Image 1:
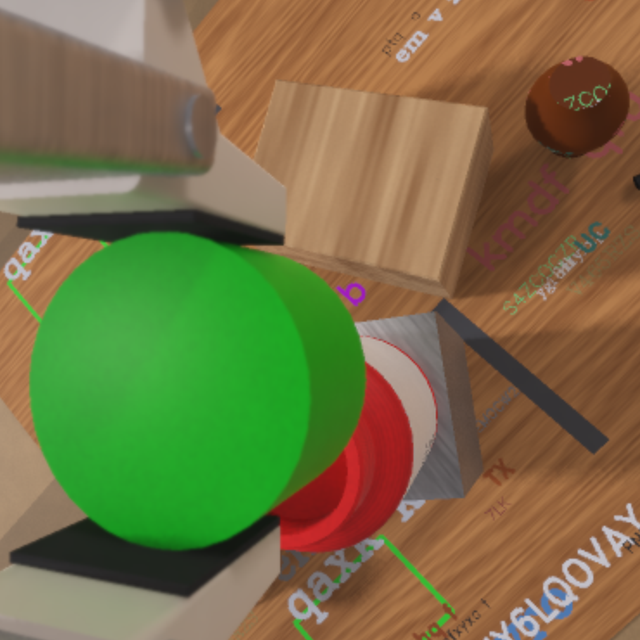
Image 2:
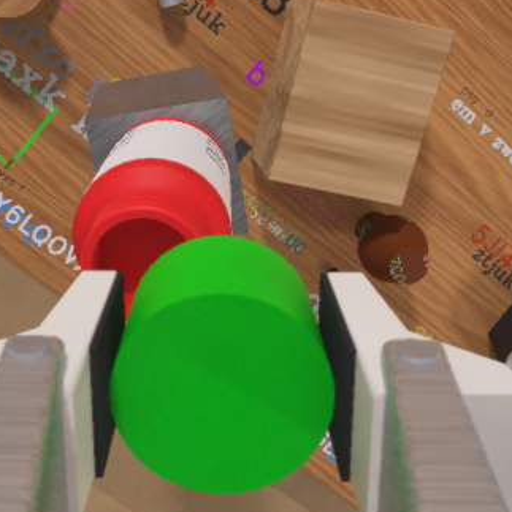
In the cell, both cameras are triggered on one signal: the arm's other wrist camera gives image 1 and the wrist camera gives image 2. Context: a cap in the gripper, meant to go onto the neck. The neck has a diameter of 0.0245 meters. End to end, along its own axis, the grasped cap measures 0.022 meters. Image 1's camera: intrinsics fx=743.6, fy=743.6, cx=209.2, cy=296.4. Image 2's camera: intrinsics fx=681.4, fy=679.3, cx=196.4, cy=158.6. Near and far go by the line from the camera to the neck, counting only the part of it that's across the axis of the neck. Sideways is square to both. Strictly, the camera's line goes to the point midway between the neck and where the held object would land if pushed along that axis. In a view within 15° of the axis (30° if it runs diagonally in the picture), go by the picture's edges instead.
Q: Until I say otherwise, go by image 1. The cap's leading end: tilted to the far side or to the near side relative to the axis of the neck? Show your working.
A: Leading end at (244, 372)
20 mm back along its center line: (168, 387)
If it were straight, that would be at (175, 388)
The difference has a component of 5.8 px to the far side
At about 9.42 px/mm, that's 5.8 / 9.42 = 0.6 mm
Its back end leans asin(0.6 / 20) = 2° that way, so its leading end points to the near side
Final answer: near side

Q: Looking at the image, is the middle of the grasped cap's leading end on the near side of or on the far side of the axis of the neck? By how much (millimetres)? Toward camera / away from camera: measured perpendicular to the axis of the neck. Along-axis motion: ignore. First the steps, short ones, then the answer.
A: Image 1: leading end at (244, 372), neck at (278, 465)
Image 2: leading end at (221, 320), neck at (143, 267)
Let g be the gap along the axis, d the offset away from image 1's camera, and s the offset downward in image 1
s ≈ -12.7 mm
In image 1 it looks -2.7 mm out along the axis: 0.35 g + 0.92 d + 0.16 s = -2.7
In image 2 it looks 5.1 mm out along the axis: 0.43 g - 0.67 d + 0.61 s = 5.1
Solving: g = 18.0 mm, d = -7.6 mm
Final answer: near side, 7.6 mm

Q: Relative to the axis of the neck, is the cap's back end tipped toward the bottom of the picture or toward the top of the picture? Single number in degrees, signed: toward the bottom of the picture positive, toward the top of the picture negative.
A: -1
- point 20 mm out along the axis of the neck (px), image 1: (229, 497)
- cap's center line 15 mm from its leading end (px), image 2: (221, 368)
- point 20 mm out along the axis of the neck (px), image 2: (129, 318)
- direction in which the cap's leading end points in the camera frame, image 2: [0.03, -0.23, 0.97]
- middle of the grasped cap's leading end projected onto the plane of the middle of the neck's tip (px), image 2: (221, 273)
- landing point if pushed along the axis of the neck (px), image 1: (286, 362)
